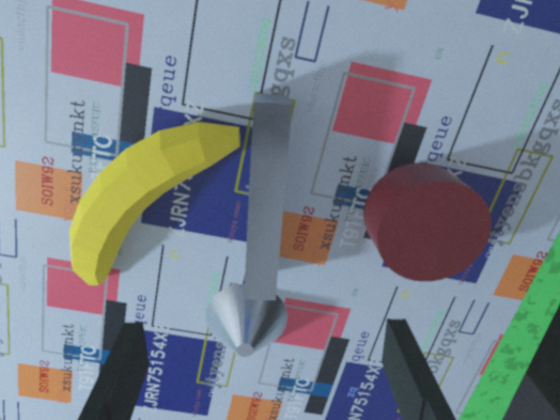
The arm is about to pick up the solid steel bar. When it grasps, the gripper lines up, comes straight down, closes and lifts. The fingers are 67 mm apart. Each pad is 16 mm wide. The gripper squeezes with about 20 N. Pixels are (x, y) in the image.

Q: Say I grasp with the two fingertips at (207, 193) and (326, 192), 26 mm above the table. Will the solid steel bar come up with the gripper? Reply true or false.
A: true
